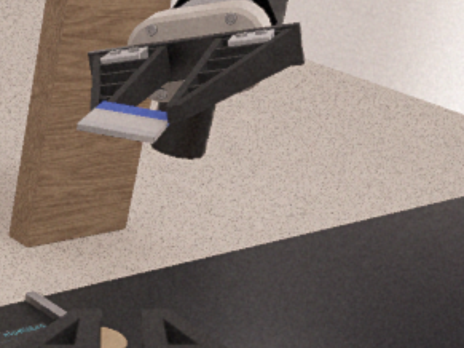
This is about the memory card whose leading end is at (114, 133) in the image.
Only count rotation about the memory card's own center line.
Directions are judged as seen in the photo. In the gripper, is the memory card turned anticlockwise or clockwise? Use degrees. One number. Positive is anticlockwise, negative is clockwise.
-16.9
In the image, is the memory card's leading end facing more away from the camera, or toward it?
toward
